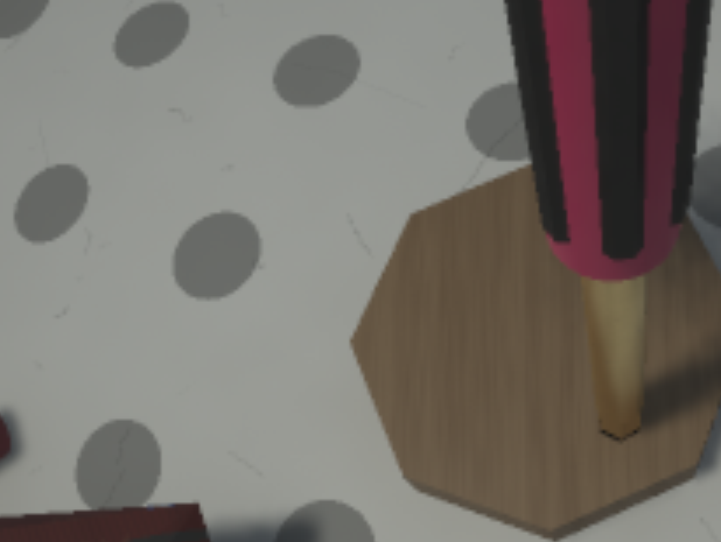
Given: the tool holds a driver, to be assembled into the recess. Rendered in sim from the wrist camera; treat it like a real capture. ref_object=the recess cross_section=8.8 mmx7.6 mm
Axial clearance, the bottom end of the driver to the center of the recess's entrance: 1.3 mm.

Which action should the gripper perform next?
It's lined up and straight, so push it straight in.
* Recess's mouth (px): [619, 419]
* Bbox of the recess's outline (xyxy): [598, 398, 641, 441]
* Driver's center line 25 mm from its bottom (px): [618, 372]
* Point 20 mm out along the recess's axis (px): [618, 384]
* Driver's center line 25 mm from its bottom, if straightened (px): [618, 372]
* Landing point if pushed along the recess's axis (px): [620, 419]
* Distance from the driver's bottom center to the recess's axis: 0.0 mm
